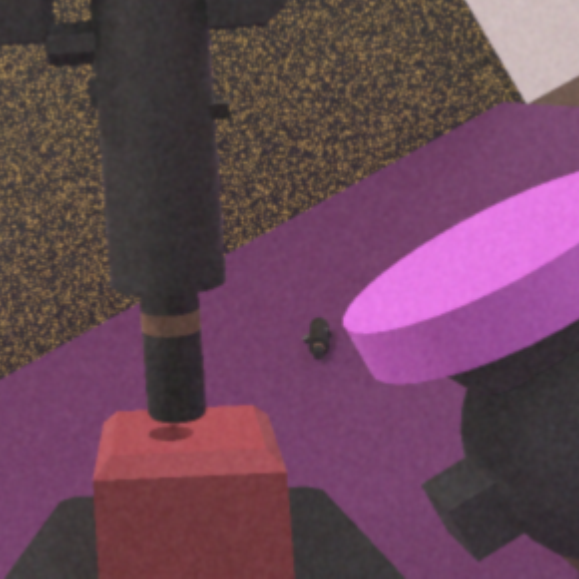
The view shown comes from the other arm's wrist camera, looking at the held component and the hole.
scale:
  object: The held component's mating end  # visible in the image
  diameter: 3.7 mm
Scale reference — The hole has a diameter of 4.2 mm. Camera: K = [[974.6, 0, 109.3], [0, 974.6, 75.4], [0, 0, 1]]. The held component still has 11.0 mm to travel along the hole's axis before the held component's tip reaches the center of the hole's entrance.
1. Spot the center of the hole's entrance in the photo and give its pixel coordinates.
(170, 433)
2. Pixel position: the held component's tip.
(177, 413)
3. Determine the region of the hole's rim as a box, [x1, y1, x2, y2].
[148, 425, 193, 441]
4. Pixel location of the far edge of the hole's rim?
(170, 425)
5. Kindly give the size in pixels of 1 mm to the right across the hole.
10.8
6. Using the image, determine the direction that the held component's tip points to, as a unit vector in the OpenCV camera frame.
[0.07, 1.00, 0.03]
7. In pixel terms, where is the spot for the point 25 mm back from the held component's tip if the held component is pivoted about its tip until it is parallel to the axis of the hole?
(150, 13)
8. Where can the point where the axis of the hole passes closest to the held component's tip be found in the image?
(162, 312)
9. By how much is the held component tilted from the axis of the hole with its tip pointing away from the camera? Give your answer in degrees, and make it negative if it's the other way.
4
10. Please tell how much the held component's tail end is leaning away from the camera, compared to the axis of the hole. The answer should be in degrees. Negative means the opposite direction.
-4
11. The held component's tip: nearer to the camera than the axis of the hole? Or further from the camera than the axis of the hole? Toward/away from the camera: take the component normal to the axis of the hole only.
nearer
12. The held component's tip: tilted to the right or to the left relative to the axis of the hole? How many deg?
0°
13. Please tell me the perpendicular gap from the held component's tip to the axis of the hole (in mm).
29.6 mm
